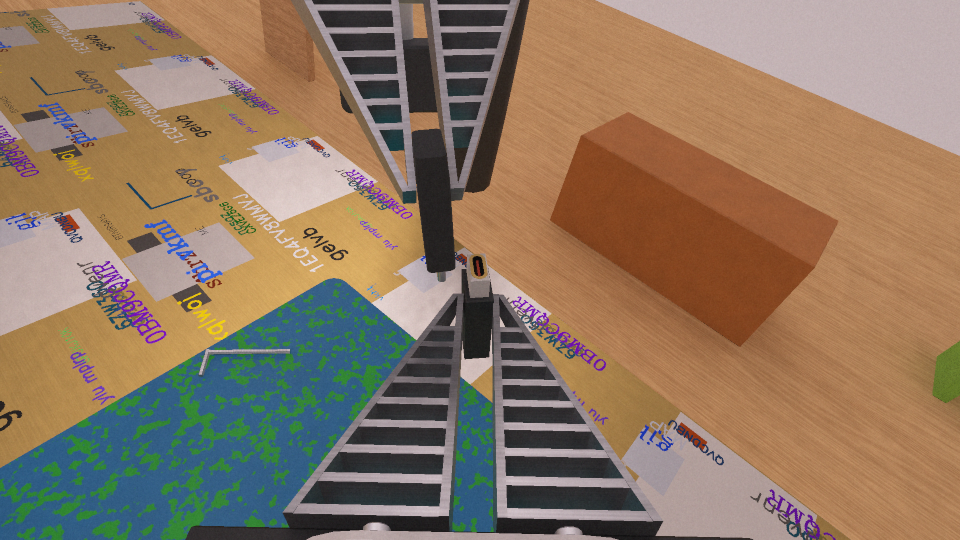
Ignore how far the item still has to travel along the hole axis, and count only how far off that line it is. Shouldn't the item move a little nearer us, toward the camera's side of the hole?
No

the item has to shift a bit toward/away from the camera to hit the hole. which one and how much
away, 5.3 mm

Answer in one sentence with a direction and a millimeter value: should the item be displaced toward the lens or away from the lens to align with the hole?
It should be displaced 5.3 mm away from the lens.

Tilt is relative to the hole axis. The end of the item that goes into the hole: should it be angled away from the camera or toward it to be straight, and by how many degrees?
Away from the camera, 3°

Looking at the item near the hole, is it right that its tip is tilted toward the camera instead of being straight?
Yes

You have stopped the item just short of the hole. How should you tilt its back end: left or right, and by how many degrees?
Right, 3°

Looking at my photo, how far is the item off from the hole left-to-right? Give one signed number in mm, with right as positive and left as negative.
-11.3 mm
